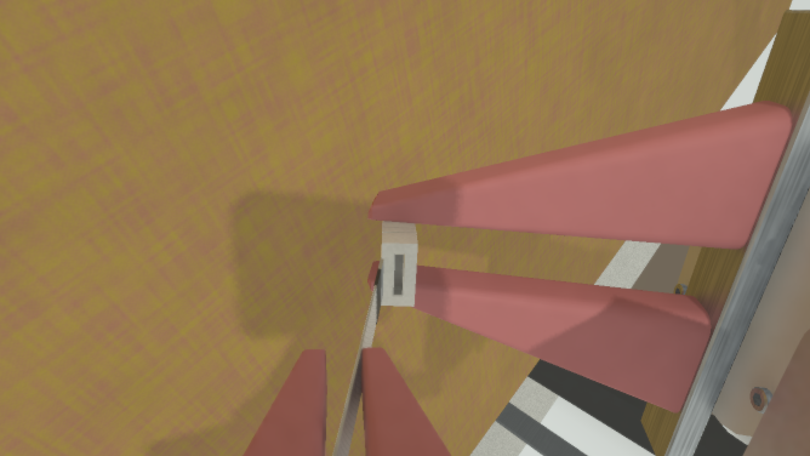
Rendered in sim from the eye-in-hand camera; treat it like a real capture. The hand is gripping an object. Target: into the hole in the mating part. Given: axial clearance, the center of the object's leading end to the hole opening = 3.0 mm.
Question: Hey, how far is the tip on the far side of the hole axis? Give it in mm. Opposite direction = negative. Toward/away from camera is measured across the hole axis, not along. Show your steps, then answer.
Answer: Tip at (381, 277), hole at (398, 275)
Gap along the axis ≈ 3.0 mm
Pushed straight in, it lands at (381, 270)
Its miss has a component of 5.5 px nearer to the camera
Scale that way ≈ 3.84 px/mm
Offset = 5.5 / 3.84 = 1.4 mm
Answer: -1.4
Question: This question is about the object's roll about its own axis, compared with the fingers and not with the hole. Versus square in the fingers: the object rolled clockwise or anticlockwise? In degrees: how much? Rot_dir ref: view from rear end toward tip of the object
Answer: 0°
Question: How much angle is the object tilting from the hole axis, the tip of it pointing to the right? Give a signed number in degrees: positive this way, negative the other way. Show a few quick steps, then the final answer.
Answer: Tip at (381, 277)
30 mm back along its center line: (358, 381)
If it were straight, that would be at (380, 382)
The difference has a component of 22.2 px to the left
At about 6.37 px/mm, that's 22.2 / 6.37 = 3.5 mm
Its rear end leans asin(3.5 / 30) = 7° that way, so its tip points to the right
Answer: 7
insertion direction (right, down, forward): [0.06, -0.41, 0.91]
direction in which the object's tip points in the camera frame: [0.18, -0.41, 0.90]
